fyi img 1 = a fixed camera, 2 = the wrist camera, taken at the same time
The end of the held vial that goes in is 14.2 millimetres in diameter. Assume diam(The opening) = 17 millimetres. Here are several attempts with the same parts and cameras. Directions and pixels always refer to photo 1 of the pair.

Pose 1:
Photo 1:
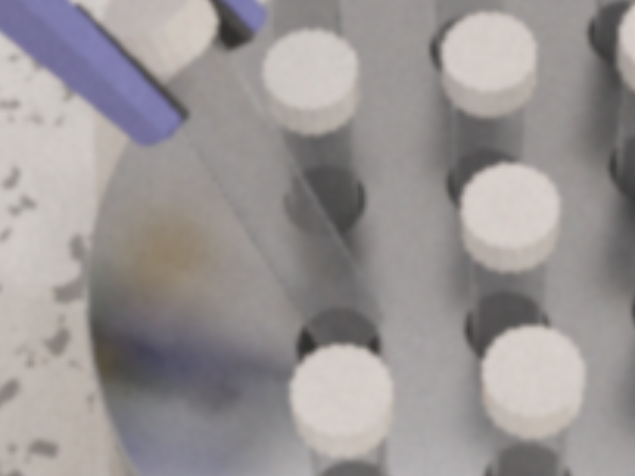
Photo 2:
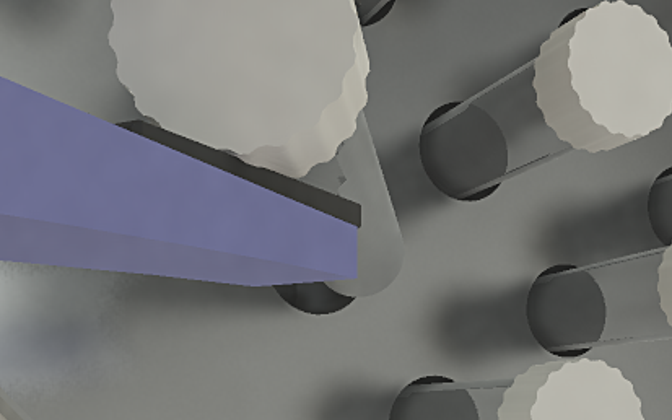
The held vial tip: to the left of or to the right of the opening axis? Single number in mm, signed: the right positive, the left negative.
2.7
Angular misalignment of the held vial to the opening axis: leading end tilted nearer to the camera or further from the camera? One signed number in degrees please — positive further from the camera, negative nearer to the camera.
-18

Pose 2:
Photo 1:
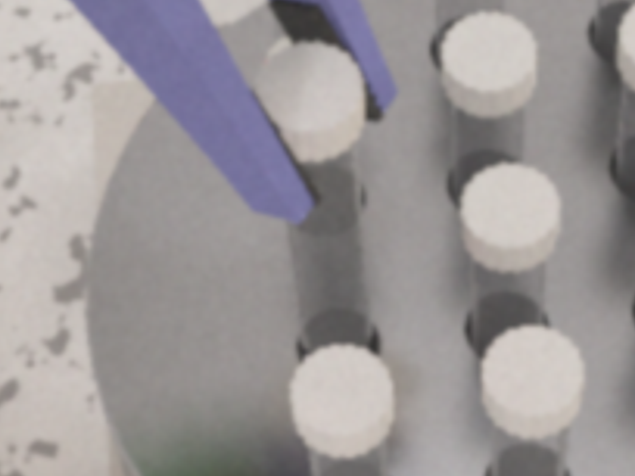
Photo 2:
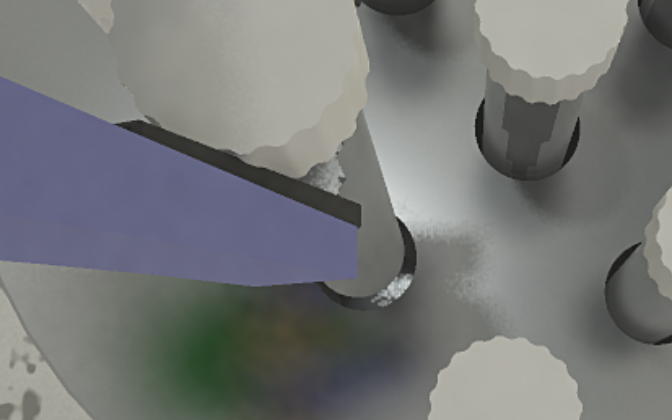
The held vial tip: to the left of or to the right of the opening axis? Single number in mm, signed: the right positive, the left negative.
-0.3
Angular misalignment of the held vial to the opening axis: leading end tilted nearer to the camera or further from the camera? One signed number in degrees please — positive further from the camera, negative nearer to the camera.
0

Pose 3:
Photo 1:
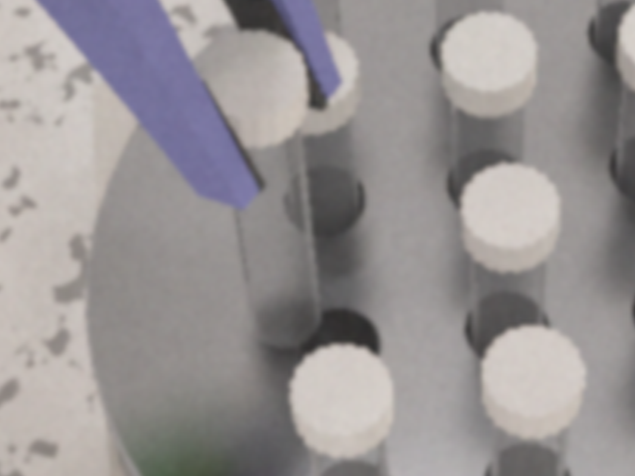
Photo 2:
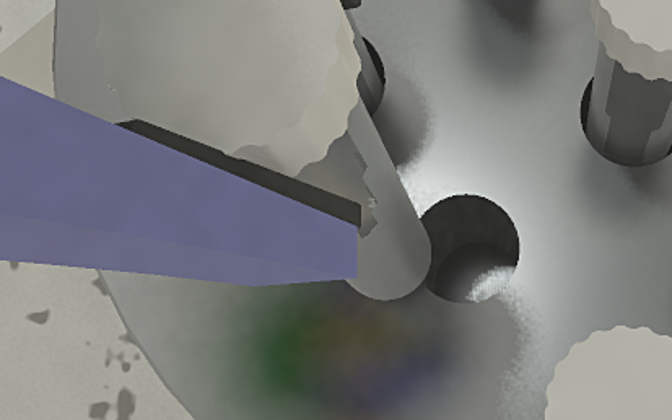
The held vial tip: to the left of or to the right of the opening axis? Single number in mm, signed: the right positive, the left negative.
-9.9
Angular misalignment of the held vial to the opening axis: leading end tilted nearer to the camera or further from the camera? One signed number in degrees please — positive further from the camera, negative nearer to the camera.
0
